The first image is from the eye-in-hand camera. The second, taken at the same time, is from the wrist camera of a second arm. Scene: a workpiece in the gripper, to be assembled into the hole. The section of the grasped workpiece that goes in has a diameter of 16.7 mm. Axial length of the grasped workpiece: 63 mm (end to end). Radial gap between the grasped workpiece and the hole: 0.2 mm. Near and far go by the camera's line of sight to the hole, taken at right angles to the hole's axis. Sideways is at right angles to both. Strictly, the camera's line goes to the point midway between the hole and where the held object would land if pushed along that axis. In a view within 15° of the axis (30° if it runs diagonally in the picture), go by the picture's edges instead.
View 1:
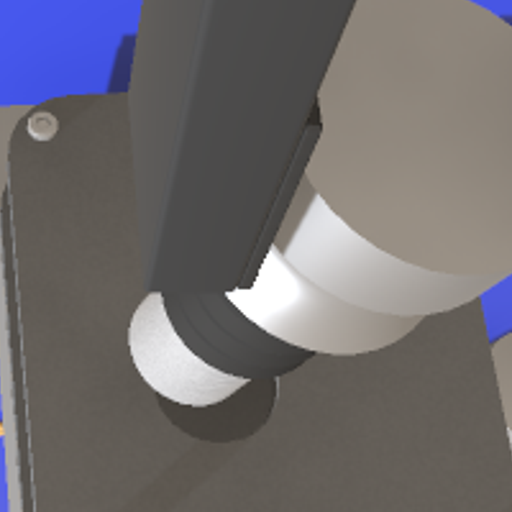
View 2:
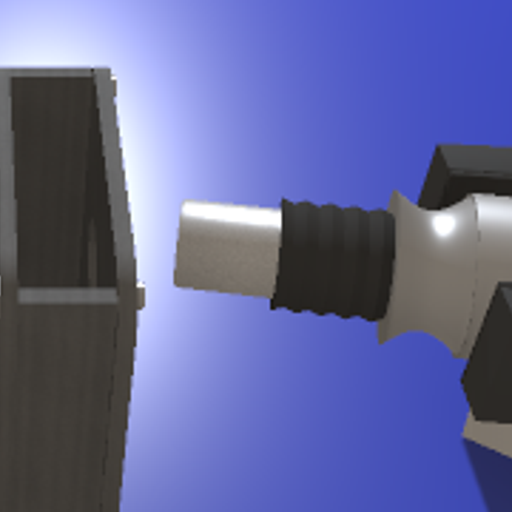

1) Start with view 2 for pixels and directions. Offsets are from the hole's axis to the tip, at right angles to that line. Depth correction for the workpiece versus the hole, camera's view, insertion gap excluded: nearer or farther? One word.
nearer
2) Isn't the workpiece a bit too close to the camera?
No
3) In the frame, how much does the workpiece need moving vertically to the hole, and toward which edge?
3.8 mm, toward the bottom edge
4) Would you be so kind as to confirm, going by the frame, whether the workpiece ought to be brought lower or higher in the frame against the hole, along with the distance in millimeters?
Lower, 3.8 mm
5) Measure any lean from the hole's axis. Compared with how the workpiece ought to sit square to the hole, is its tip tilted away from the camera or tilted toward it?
Away from the camera
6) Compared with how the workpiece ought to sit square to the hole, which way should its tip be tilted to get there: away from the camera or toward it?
Toward it
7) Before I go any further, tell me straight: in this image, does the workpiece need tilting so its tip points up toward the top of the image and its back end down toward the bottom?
No
